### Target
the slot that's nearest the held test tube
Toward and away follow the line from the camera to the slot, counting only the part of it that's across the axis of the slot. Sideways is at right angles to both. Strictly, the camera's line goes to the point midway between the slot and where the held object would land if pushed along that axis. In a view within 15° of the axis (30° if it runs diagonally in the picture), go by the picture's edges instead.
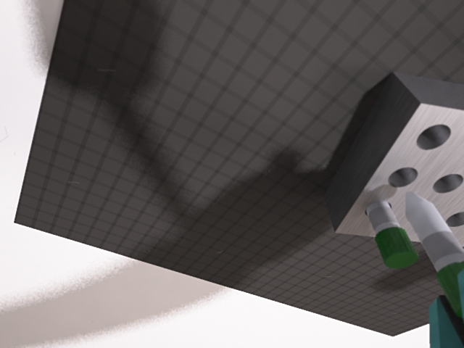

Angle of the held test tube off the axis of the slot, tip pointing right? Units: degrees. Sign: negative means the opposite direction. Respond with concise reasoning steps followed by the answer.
Tip at (408, 193)
30 mm back along its center line: (448, 257)
If it were straight, that would be at (447, 258)
The difference has a component of 1.5 px right
At about 3.37 px/mm, that's 1.5 / 3.37 = 0.4 mm
Its back end leans asin(0.4 / 30) = 1° that way, so its tip points left
So: -1
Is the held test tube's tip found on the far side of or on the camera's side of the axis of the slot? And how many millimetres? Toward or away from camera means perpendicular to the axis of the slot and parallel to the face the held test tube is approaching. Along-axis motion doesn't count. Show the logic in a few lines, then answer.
Tip at (408, 193), slot at (402, 177)
Gap along the axis ≈ 6.6 mm
Pushed straight in, it lands at (402, 182)
Its miss has a component of 3.9 px away from the camera
Scale that way ≈ 1.53 px/mm
Offset = 3.9 / 1.53 = 2.5 mm
So: far side, 2.5 mm
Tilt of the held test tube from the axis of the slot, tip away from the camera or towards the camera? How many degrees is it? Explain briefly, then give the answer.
If it were straight, the held test tube would be seen about 54° from end-on
It's seen about 53° from end-on
Its back end leans 54 - 53 = 1° towards the camera, so its tip points away from the camera
So: away, 1°
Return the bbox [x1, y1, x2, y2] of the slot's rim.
[387, 167, 417, 187]
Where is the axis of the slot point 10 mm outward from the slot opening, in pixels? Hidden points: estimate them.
(413, 195)
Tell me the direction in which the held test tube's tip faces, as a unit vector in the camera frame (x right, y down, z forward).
[0.00, -0.65, 0.76]
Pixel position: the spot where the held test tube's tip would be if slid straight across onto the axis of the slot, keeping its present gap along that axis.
(409, 189)
